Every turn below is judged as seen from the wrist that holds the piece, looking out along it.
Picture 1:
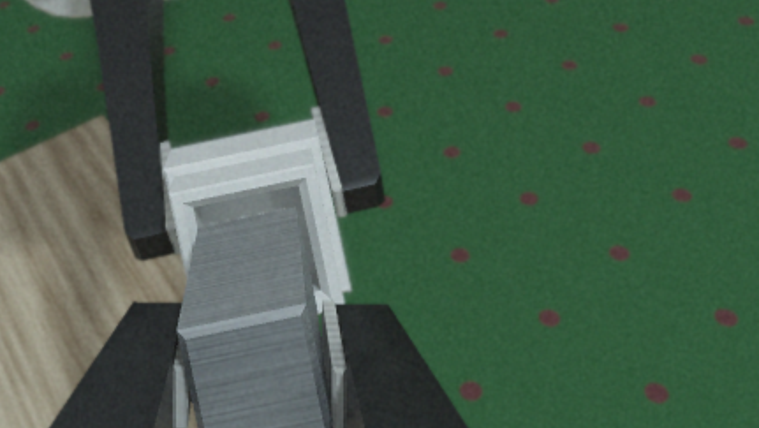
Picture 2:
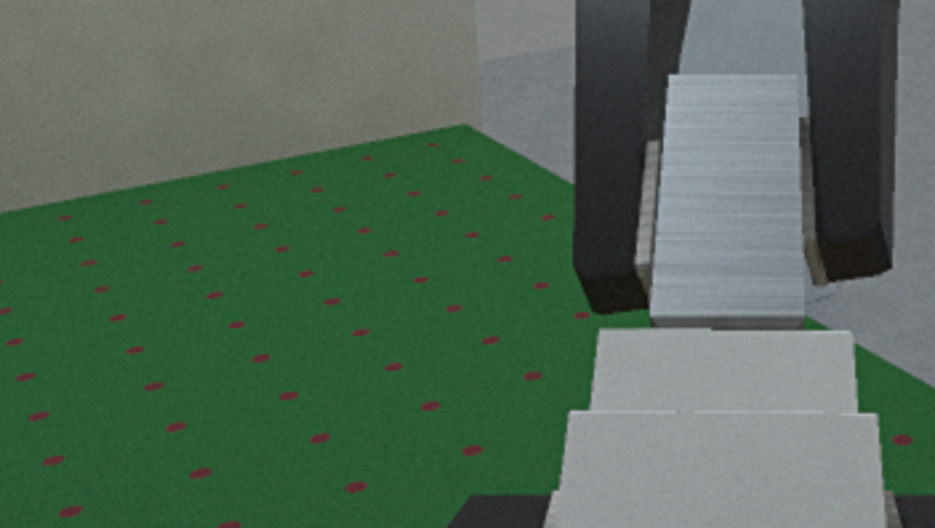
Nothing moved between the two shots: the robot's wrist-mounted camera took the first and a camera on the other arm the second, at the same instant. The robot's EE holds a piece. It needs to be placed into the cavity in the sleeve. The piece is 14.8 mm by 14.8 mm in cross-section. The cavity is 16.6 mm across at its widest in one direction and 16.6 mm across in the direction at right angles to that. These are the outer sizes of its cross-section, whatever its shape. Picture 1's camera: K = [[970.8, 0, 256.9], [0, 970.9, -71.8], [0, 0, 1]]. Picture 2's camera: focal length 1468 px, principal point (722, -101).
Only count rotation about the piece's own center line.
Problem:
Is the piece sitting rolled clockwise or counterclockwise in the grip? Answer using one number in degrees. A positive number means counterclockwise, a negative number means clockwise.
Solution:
12
